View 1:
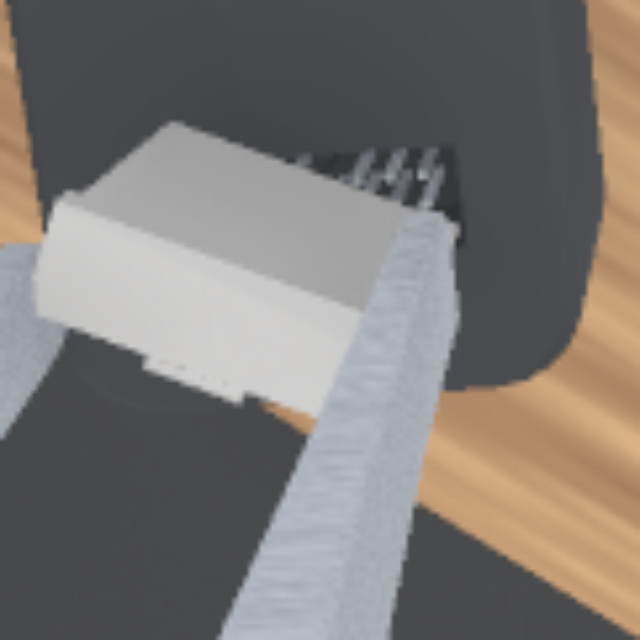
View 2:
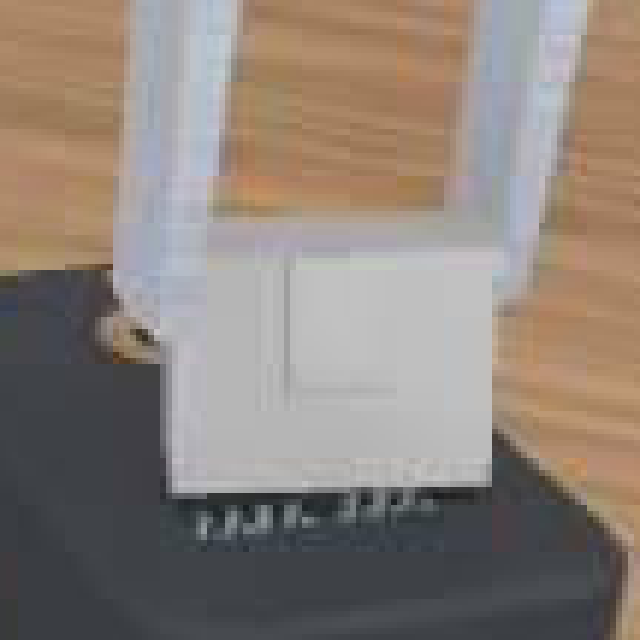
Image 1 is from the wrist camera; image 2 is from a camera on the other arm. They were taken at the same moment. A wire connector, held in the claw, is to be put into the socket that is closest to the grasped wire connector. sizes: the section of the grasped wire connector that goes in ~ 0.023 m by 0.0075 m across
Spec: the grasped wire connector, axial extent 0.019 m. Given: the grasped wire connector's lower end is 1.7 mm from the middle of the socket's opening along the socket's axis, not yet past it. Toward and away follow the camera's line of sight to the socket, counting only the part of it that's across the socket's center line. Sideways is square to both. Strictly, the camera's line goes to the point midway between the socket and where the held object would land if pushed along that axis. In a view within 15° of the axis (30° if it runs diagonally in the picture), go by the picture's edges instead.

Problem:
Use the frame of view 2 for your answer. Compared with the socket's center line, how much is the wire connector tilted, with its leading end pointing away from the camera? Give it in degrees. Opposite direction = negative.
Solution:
-3

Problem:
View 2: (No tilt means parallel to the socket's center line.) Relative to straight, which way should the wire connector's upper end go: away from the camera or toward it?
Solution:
Its upper end should go toward the camera.

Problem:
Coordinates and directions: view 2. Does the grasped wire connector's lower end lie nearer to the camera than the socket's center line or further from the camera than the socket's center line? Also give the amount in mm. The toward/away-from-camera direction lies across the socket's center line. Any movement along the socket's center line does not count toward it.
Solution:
0.1 mm further

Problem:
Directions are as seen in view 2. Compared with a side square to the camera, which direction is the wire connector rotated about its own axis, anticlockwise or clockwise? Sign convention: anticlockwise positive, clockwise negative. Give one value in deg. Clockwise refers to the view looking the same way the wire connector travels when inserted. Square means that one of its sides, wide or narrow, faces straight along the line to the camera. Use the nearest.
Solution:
7

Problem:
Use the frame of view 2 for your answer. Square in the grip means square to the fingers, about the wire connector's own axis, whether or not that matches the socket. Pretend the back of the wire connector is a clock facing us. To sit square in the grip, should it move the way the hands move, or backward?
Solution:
It should move backward, 23°.

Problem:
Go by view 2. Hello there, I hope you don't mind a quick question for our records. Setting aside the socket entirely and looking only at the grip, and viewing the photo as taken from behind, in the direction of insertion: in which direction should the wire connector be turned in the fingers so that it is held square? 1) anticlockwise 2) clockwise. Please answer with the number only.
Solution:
1

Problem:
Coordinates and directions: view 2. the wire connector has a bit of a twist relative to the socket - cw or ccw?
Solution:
cw

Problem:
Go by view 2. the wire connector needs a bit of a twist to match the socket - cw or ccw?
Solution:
ccw

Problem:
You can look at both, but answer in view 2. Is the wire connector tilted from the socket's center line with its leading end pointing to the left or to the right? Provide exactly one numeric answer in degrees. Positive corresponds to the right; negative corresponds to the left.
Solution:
7

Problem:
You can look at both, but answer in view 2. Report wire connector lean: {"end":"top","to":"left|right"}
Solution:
{"end":"top","to":"left"}
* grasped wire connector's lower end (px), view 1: x=301, y=217
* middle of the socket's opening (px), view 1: x=304, y=208
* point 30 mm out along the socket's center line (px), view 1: x=191, y=426
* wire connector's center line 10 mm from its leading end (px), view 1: x=255, y=268
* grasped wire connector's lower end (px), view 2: x=324, y=471
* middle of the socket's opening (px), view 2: x=319, y=491
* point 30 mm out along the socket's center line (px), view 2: x=377, y=116
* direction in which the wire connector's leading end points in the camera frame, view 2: [0.01, 0.96, 0.29]
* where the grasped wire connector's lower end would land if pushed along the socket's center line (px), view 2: x=321, y=491
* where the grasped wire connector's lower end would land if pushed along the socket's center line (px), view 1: x=307, y=207

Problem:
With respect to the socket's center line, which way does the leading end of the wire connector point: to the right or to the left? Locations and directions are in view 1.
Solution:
right
